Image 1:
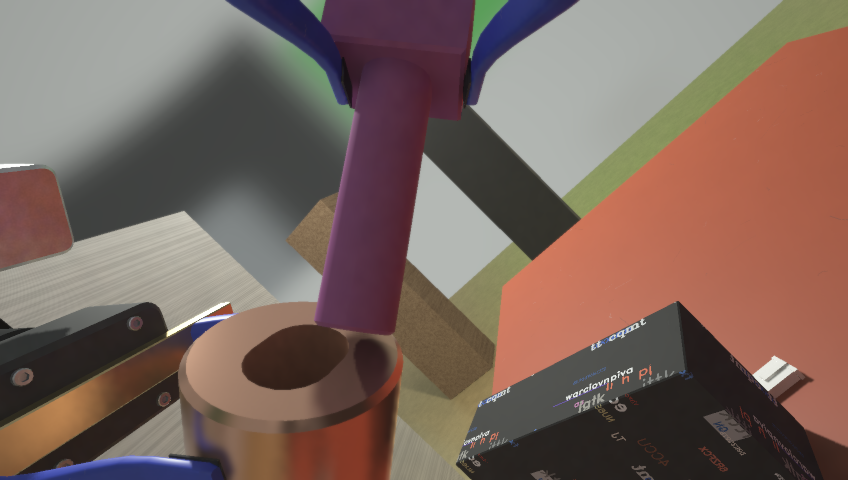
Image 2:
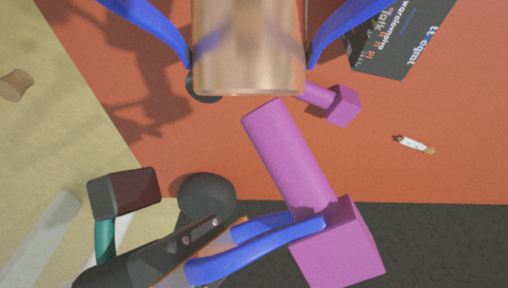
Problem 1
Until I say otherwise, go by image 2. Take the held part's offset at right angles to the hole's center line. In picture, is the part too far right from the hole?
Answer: Yes
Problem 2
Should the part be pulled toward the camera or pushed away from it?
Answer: pulled
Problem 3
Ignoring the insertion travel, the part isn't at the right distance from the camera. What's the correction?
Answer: Bring it closer to the camera.
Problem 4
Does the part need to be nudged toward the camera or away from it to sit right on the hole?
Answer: Toward it
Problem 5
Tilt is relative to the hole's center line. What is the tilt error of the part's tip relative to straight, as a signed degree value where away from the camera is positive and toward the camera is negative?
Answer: +9°
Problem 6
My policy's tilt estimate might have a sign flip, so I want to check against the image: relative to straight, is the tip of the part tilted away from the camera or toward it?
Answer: The tip is tilted away from the camera.
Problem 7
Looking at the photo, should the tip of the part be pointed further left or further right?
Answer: It should be pointed further right.
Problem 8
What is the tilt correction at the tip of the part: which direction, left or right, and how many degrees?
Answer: Right, 29°
